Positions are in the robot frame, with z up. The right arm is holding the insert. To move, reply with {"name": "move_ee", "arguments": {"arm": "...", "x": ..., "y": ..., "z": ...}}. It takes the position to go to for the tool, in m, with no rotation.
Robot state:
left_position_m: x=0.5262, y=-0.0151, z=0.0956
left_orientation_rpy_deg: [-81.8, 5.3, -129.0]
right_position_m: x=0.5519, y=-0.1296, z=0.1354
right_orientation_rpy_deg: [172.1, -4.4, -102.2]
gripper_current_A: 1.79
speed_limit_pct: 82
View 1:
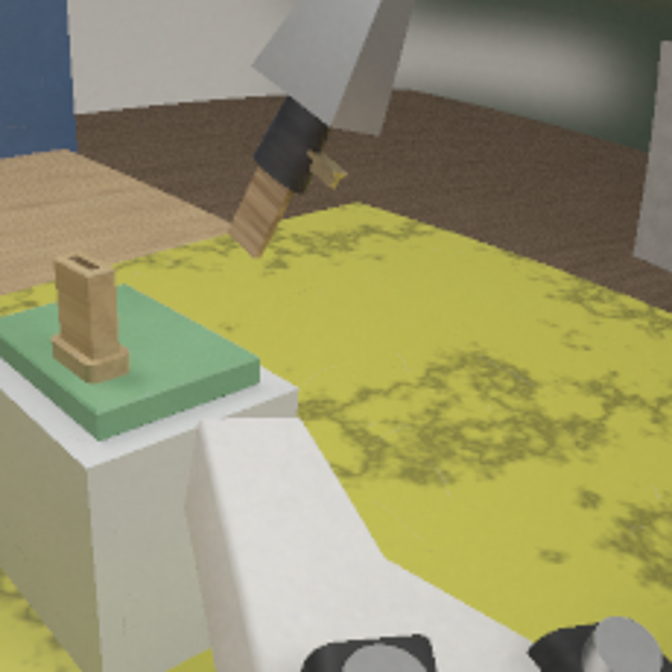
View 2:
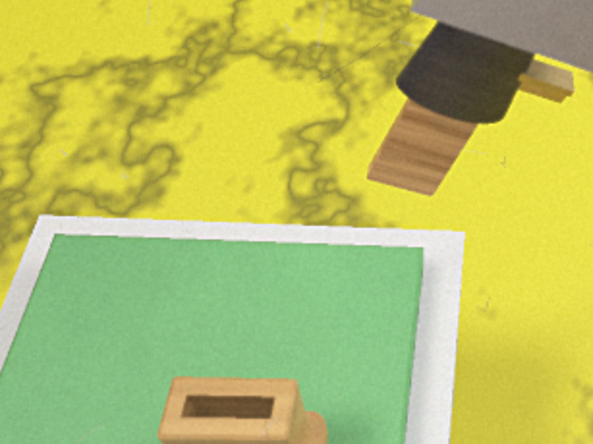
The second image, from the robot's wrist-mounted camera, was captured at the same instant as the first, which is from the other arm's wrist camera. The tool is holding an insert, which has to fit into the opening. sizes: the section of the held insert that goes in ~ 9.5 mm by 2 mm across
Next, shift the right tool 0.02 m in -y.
{"name": "move_ee", "arguments": {"arm": "right", "x": 0.5519, "y": -0.1496, "z": 0.1354}}
